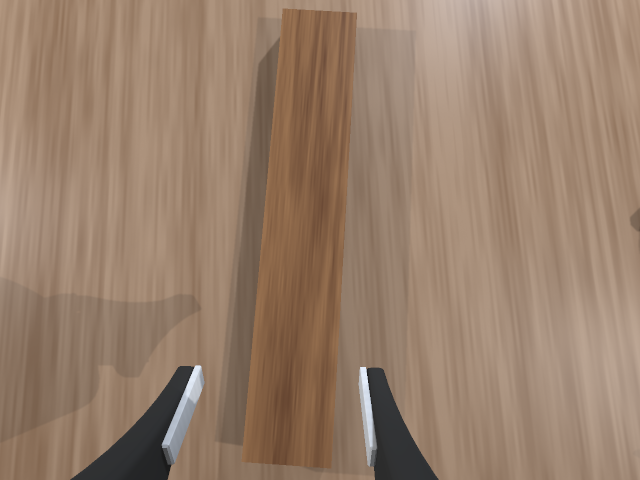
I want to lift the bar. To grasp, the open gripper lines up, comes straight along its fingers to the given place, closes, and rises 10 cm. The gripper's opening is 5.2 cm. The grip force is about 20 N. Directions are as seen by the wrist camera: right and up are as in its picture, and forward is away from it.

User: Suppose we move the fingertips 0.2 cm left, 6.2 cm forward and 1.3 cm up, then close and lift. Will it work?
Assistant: No.
